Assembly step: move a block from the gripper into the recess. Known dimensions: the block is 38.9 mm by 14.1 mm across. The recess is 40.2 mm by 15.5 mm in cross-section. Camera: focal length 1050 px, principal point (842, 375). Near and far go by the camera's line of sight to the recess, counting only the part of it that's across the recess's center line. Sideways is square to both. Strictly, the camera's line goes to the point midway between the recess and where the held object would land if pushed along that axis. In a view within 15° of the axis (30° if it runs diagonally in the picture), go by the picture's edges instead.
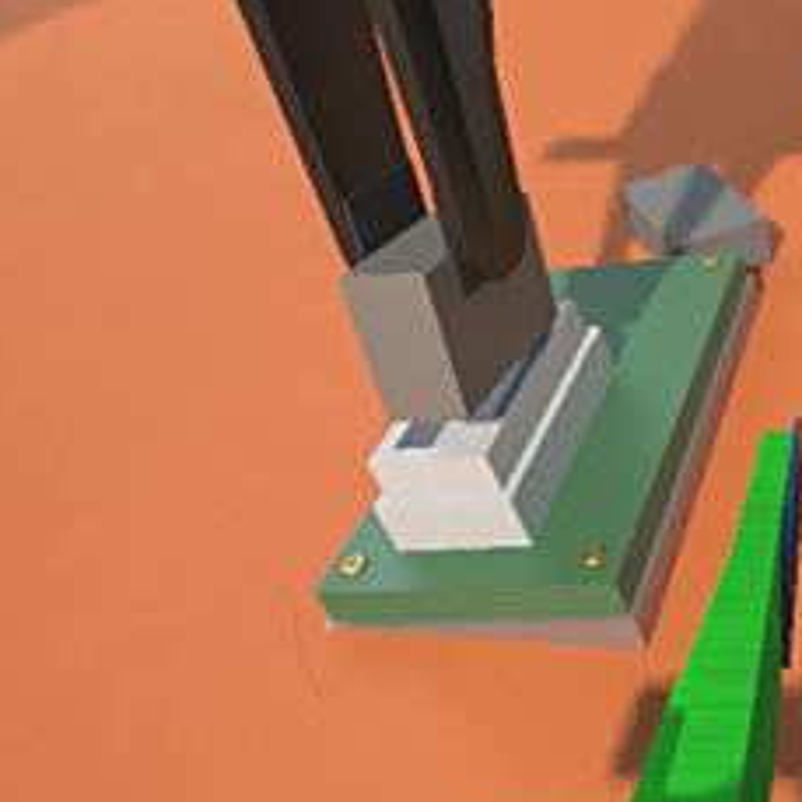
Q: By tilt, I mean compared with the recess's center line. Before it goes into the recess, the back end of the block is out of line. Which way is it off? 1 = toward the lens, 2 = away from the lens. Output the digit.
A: 2

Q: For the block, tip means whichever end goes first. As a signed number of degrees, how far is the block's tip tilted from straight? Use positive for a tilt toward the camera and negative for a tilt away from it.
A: +6°

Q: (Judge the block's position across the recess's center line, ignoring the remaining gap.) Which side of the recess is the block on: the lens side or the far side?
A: the lens side

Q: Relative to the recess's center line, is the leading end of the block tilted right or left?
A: left

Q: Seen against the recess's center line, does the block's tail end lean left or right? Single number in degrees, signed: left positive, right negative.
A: -8

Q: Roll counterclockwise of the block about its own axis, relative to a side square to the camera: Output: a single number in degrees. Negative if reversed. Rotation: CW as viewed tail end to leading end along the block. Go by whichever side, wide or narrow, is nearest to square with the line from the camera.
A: -32

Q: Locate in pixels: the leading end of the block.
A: (481, 366)

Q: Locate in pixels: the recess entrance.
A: (479, 374)

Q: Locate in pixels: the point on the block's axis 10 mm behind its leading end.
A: (466, 315)

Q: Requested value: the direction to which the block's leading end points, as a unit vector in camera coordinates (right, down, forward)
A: [0.11, 0.88, 0.46]

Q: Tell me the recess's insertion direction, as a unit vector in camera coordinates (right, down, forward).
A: [0.18, 0.79, 0.59]

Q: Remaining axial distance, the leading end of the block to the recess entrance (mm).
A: 4.5 mm

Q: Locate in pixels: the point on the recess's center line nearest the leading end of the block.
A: (470, 355)

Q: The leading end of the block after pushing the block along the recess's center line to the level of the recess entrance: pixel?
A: (490, 385)
